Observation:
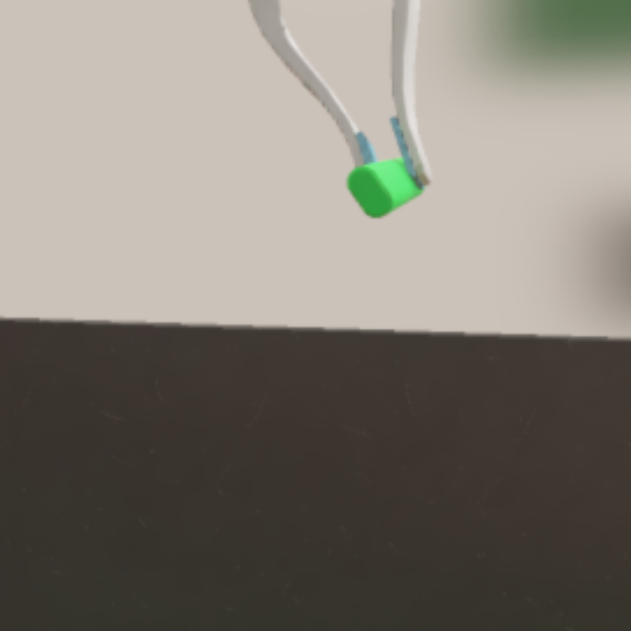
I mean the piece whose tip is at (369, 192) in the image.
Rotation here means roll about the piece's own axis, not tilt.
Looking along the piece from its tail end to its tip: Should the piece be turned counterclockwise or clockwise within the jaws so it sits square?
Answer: Counterclockwise
